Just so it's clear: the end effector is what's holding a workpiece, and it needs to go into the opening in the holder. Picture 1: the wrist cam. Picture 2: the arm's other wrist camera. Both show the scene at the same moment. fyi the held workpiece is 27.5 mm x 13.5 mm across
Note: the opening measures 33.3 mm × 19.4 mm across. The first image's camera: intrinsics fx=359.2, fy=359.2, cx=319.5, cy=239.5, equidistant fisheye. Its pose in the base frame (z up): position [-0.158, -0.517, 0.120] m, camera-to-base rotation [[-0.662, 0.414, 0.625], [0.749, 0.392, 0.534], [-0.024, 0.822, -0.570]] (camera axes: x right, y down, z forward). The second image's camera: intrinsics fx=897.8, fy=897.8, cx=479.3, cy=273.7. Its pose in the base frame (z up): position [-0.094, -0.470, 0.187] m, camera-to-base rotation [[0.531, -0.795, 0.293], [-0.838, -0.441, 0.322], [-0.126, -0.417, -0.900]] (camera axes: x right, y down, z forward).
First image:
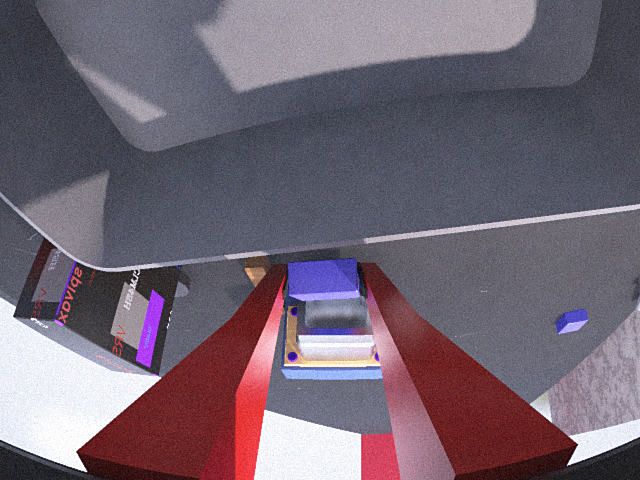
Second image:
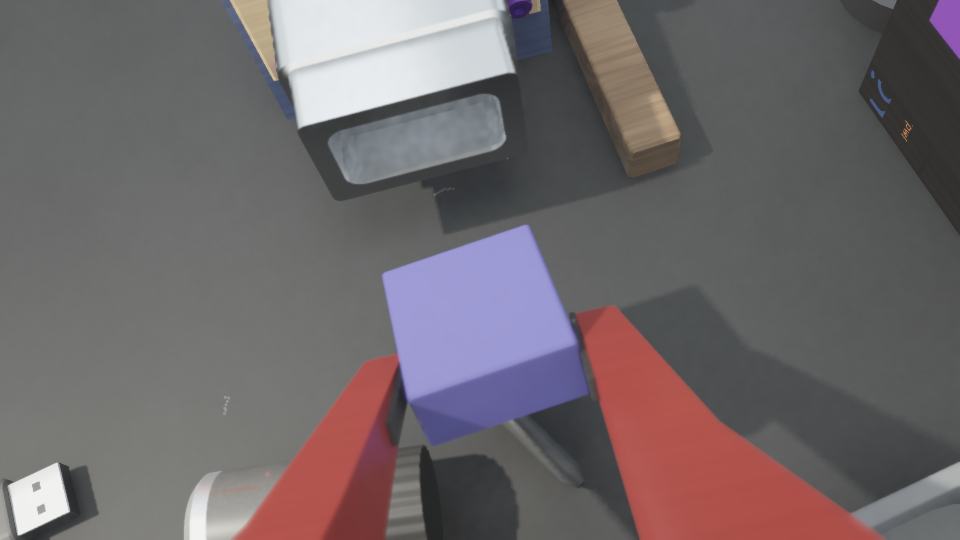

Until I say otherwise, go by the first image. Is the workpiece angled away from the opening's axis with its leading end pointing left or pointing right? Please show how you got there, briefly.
Leading end at (329, 285)
20 mm back along its center line: (324, 279)
If it were straight, that would be at (327, 263)
The difference has a component of 4.0 px left
At about 2.38 px/mm, that's 4.0 / 2.38 = 1.7 mm
Its tail end leans asin(1.7 / 20) = 5° that way, so its leading end points right
So: Right
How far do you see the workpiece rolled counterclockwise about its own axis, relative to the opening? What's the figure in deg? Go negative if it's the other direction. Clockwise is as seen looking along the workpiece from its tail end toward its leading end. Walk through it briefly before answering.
Across its leading end, its midline runs from (301, 286) to (357, 283)
Matched to the opening, that would run from (301, 285) to (357, 284)
So it's rolled about 2° counterclockwise
So: 2
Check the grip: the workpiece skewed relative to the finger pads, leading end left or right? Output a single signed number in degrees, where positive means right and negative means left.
6
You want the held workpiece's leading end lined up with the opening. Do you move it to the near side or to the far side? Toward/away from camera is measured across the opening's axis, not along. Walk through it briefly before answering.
The first image: leading end at (329, 285), opening at (335, 311)
The second image: leading end at (464, 273), opening at (419, 141)
Let g be the gap along the axis, d the offset away from the first image's camera, and s the offset to the right in the first image
s ≈ -2.4 mm
In the first image it looks 12.6 mm out along the axis: 0.4 g + 0.92 d + 0.01 s = 12.6
In the second image it looks 24.8 mm out along the axis: 0.82 g + 0.57 d + 0.07 s = 24.8
Solving: g = 30.0 mm, d = 0.7 mm
So: Near side
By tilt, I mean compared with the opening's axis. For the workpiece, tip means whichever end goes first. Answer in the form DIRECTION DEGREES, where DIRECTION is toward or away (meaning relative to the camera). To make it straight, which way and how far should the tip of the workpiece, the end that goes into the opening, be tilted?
toward 21
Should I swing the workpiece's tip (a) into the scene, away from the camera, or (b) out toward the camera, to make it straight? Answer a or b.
b
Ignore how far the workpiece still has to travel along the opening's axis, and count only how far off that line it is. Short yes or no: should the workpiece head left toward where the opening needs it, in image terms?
No
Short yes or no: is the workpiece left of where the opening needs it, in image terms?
Yes
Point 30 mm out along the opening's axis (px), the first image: (334, 286)
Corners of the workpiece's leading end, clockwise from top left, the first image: (301, 273), (356, 270), (358, 296), (302, 299)
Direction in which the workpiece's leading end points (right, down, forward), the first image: [0.12, 0.23, 0.96]
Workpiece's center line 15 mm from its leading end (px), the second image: (481, 331)
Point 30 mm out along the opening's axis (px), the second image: (450, 276)
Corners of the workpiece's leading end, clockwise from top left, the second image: (383, 273), (526, 224), (540, 274), (405, 320)
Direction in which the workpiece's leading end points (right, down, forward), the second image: [-0.21, -0.65, 0.73]
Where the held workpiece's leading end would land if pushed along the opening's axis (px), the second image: (432, 140)
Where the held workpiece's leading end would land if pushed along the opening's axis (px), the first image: (331, 310)
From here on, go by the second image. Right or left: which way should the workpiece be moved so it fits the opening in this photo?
left
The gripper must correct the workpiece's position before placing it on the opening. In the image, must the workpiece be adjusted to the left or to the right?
To the left
